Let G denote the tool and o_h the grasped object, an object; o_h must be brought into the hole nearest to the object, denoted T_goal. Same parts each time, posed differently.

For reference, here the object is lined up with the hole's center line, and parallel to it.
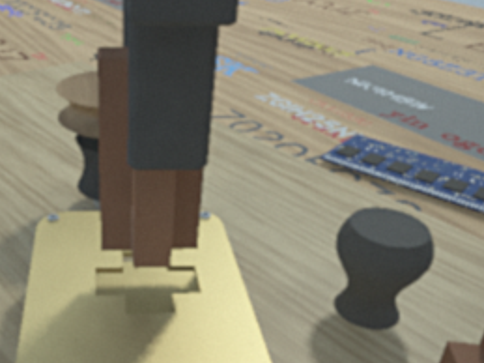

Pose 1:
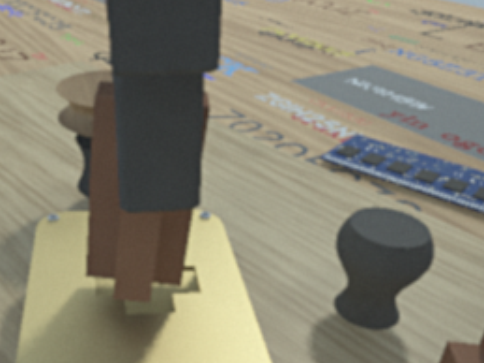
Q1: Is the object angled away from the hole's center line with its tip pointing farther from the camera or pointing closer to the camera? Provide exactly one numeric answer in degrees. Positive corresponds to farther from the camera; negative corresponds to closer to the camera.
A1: +2

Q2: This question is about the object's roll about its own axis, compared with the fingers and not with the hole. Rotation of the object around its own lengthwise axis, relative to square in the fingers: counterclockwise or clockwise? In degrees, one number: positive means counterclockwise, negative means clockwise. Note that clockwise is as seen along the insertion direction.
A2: -6

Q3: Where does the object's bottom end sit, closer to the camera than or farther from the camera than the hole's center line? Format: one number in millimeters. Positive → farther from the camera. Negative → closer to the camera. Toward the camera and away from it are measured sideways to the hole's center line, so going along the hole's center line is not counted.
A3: -4.1
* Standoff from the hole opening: 5.9 mm

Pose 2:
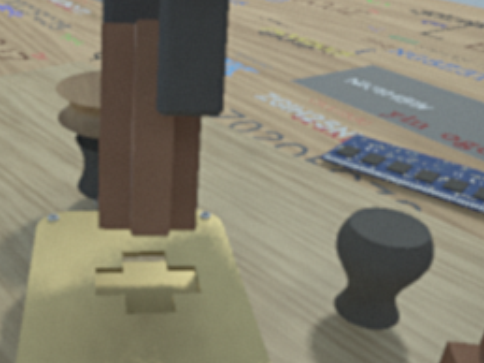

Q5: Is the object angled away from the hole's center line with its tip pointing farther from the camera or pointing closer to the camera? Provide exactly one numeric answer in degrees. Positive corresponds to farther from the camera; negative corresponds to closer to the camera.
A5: -21

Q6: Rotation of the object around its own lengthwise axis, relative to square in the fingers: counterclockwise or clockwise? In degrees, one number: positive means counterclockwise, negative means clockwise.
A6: -25

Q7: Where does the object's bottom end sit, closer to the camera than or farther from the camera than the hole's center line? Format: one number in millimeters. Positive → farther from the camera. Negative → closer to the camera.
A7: -0.1
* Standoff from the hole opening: 19.0 mm

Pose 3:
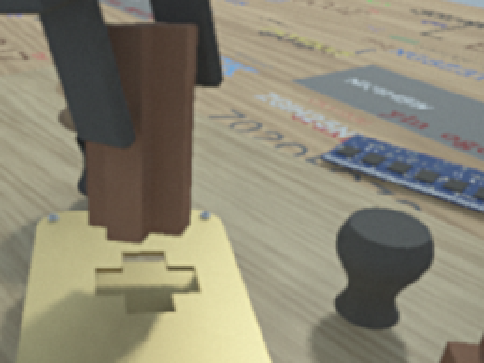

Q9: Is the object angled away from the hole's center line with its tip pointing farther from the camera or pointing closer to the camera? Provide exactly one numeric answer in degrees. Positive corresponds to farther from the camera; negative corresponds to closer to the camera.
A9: -11

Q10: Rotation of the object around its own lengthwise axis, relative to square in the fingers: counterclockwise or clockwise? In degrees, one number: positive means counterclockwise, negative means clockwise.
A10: +26

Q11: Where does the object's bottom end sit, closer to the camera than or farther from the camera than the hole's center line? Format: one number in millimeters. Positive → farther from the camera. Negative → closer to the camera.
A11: -0.3
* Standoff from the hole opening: 19.3 mm

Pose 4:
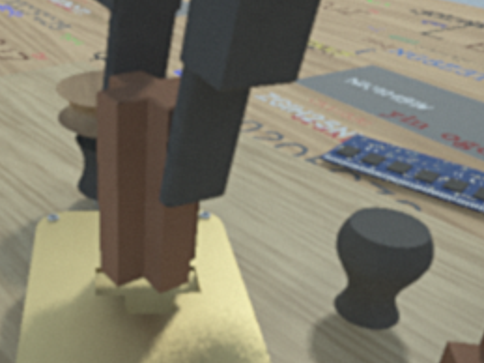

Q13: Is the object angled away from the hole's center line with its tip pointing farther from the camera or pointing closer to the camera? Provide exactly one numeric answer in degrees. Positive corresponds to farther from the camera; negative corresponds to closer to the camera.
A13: 0

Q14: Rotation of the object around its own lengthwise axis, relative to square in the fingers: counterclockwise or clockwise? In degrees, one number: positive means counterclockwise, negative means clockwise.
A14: +3

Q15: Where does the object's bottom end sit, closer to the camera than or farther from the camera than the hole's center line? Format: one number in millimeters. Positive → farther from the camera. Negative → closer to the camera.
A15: +0.4
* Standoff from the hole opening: 5.1 mm

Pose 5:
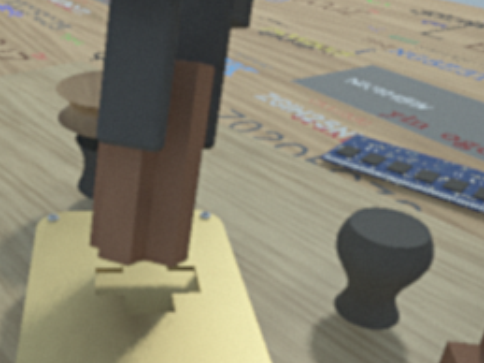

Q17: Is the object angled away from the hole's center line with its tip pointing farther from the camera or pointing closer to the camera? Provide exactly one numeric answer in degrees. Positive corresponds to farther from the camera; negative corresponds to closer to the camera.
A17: -19

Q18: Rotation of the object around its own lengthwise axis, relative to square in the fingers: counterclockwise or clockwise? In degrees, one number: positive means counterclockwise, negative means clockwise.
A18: 0

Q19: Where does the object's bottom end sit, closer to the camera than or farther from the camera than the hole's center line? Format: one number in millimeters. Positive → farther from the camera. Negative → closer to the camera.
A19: -2.2
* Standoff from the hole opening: 10.9 mm
